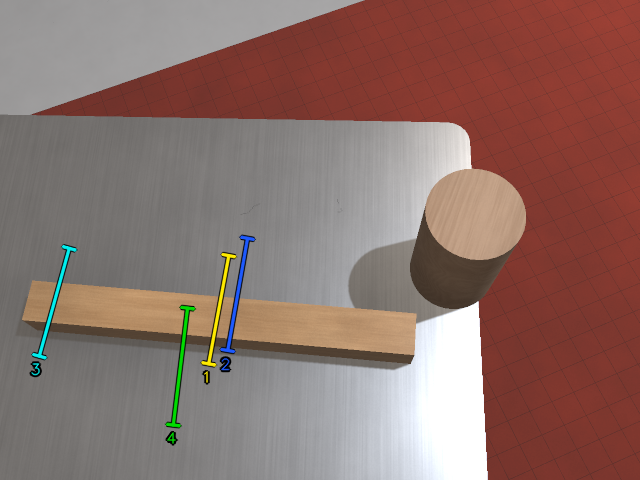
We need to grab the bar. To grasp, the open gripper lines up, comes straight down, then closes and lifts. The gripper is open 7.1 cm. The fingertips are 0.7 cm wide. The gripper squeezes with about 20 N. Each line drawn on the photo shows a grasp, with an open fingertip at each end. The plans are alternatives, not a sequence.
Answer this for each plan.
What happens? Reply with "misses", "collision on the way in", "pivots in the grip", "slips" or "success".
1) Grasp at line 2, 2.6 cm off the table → misses
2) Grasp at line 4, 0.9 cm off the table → collision on the way in
